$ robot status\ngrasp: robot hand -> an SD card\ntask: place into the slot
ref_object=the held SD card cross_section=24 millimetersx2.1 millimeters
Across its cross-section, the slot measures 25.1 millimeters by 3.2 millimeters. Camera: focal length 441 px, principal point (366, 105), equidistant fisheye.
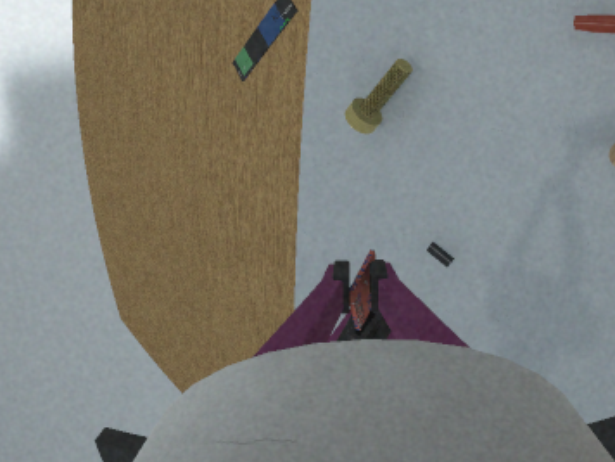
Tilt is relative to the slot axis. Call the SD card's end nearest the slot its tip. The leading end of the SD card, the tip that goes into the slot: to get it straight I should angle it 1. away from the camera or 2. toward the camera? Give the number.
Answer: 1

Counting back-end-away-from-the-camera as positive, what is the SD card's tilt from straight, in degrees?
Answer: 3.4 degrees

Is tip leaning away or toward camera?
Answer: toward

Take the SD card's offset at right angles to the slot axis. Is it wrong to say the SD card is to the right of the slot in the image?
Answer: Yes

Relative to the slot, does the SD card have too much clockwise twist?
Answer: No.

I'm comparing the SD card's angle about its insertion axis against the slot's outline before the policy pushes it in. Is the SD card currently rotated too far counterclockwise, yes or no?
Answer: Yes.

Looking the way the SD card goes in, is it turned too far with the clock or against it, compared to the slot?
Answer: Against it

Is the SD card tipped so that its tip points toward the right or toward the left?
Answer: Its tip points toward the right.

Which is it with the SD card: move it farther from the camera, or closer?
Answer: Move it farther from the camera, 1.6 mm.

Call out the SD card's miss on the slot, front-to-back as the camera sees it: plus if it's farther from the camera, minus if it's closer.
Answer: -1.6 mm

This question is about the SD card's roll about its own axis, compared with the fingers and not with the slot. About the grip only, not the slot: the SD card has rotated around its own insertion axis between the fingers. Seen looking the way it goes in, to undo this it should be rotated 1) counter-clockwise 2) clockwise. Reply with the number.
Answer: 1
